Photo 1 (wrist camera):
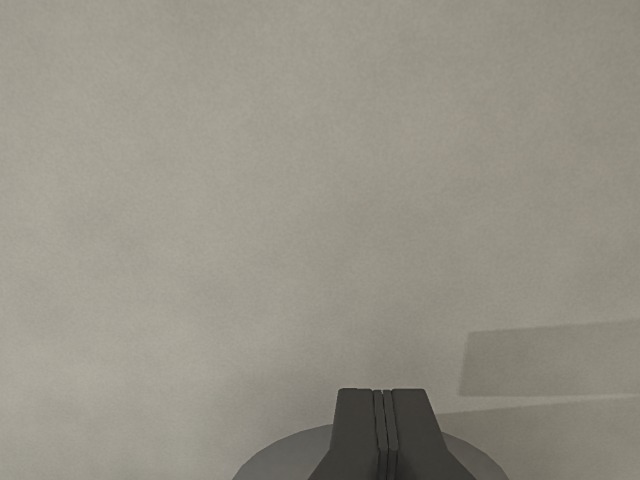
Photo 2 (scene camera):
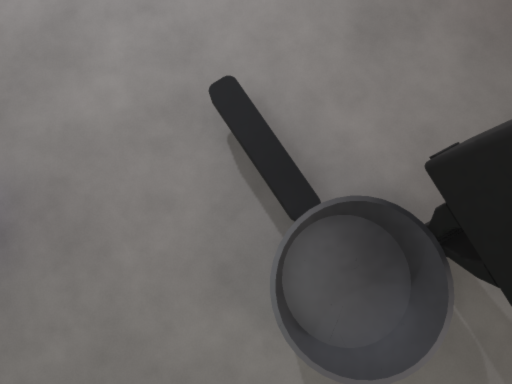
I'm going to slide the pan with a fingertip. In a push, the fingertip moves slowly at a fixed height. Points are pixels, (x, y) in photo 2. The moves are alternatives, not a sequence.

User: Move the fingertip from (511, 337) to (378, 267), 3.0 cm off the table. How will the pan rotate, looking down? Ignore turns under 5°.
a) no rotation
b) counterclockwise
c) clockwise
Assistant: b

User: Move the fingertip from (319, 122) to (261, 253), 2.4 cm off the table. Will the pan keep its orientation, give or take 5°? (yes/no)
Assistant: no

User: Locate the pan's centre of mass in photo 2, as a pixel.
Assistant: (341, 267)

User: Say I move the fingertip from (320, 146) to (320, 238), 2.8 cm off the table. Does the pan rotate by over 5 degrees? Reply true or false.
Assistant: true

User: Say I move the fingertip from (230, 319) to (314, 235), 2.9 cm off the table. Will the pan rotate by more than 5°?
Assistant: Yes.

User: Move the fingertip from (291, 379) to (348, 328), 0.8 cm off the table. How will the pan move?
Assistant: It slides, and turns counterclockwise by about 20° (seen from above).
